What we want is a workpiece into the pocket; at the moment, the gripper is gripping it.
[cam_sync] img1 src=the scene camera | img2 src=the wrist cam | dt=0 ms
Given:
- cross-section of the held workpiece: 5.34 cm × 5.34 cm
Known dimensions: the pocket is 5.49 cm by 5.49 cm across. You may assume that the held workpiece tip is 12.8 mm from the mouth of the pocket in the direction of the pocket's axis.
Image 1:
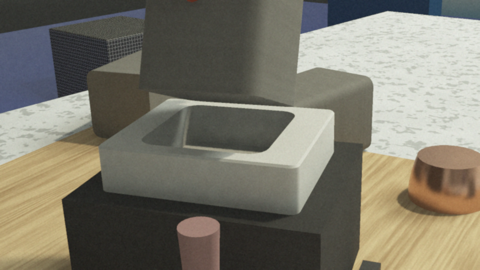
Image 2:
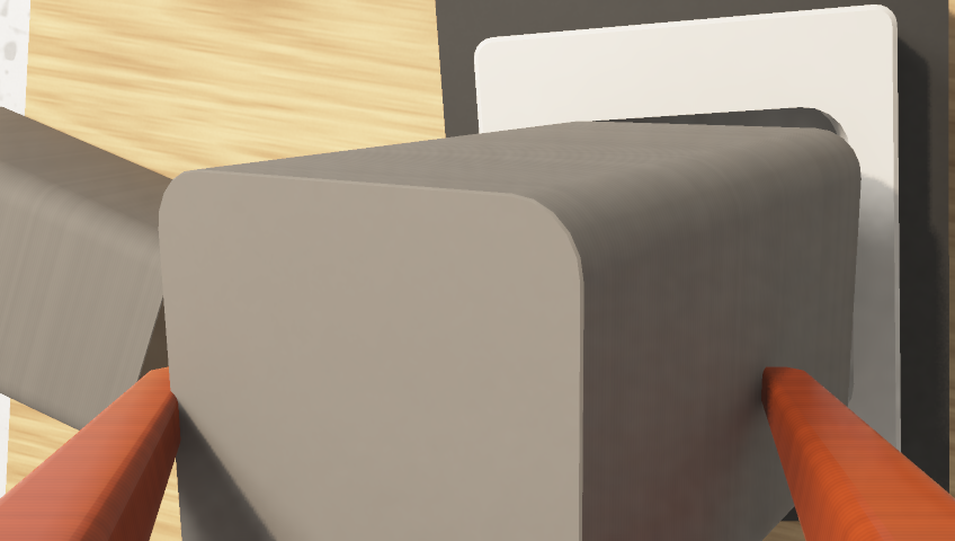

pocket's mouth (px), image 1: (221, 126)
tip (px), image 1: (219, 98)
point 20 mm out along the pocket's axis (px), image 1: (219, 82)
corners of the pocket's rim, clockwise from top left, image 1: (135, 143), (188, 103), (298, 112), (263, 155)
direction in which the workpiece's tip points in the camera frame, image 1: [-0.09, 1.00, -0.01]
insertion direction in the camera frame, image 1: [0.03, 0.94, 0.35]
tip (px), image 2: (685, 290)
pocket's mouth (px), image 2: (685, 274)
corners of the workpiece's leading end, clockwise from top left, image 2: (543, 119), (864, 129), (843, 481), (543, 417)
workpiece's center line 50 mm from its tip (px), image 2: (519, 367)
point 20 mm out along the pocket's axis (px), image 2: (680, 297)
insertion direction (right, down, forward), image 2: [0.22, -0.17, 0.96]
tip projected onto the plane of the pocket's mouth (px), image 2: (687, 276)
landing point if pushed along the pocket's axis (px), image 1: (220, 127)
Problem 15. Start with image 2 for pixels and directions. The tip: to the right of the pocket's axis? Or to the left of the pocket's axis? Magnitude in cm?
right, 0.05 cm
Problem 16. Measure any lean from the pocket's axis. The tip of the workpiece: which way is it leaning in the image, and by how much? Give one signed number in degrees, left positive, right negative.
-22°
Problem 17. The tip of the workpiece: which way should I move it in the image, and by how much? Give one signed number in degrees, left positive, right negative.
22°
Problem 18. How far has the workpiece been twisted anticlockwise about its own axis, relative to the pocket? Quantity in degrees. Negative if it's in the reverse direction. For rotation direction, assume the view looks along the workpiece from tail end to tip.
-4
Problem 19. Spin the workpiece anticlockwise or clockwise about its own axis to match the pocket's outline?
anticlockwise
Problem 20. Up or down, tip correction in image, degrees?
Down 2°
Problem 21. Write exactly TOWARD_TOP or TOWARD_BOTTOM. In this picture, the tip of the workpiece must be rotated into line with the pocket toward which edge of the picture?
TOWARD_BOTTOM
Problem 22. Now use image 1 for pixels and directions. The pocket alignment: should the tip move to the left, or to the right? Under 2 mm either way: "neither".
neither
